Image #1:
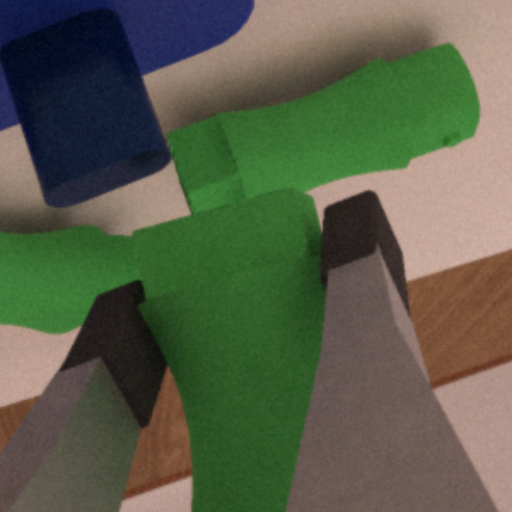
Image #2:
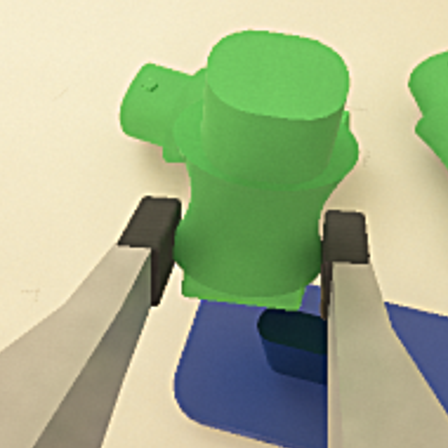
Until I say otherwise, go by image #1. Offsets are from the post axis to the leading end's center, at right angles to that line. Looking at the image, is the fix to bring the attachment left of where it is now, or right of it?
The fix is to bring it left.
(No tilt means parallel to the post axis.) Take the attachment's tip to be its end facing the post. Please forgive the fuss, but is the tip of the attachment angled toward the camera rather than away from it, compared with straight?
Yes
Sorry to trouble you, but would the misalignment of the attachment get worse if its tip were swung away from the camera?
No
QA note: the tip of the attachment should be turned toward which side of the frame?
Left
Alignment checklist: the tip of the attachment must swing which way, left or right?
left
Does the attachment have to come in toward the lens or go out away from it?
in
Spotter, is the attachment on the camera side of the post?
No
